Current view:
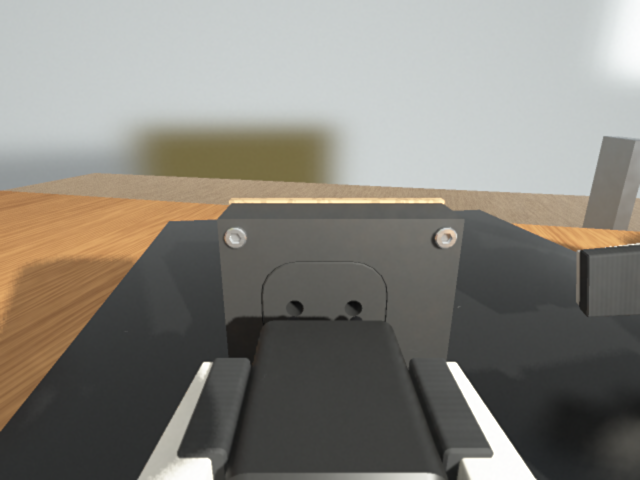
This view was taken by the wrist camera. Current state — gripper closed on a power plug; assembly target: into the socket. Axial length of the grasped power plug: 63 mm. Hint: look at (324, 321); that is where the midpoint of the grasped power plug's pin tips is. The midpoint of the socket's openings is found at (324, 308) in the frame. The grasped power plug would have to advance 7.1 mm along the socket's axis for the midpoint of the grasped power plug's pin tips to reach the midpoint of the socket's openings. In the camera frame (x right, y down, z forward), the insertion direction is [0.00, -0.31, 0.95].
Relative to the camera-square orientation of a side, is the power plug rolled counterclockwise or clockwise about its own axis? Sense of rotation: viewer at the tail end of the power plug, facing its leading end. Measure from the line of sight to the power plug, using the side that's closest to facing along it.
clockwise
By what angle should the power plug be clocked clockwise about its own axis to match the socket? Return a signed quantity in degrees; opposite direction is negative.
0.0
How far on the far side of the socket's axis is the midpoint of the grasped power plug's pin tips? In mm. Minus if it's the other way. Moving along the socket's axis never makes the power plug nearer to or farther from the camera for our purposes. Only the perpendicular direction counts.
0.6
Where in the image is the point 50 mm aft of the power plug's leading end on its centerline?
(332, 464)
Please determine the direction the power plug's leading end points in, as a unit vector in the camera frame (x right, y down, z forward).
[0.00, -0.31, 0.95]
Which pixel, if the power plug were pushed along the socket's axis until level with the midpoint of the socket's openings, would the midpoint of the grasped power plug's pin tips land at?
(324, 310)
